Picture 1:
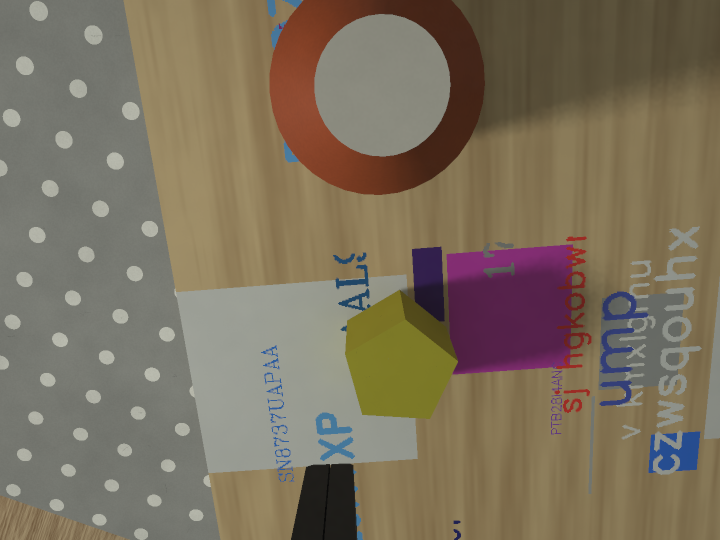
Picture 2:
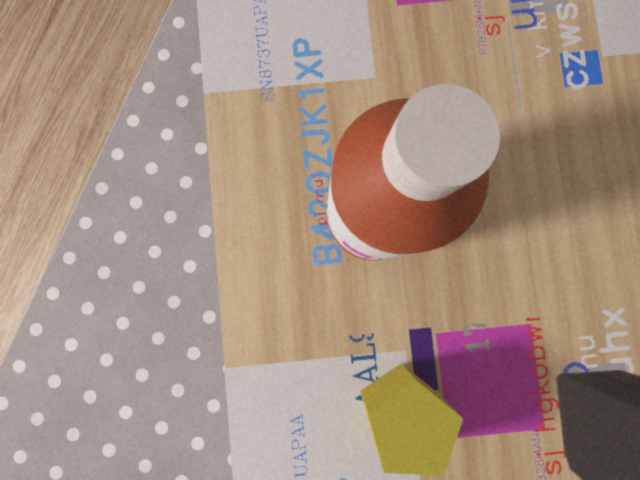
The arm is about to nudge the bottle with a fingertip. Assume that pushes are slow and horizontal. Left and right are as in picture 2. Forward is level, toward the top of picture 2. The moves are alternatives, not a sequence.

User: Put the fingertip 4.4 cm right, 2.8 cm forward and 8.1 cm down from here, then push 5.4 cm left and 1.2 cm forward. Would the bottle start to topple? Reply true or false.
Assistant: true

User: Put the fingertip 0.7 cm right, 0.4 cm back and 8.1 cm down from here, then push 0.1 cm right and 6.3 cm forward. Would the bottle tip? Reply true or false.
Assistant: true

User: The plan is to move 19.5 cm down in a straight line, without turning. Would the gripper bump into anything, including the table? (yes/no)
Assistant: yes
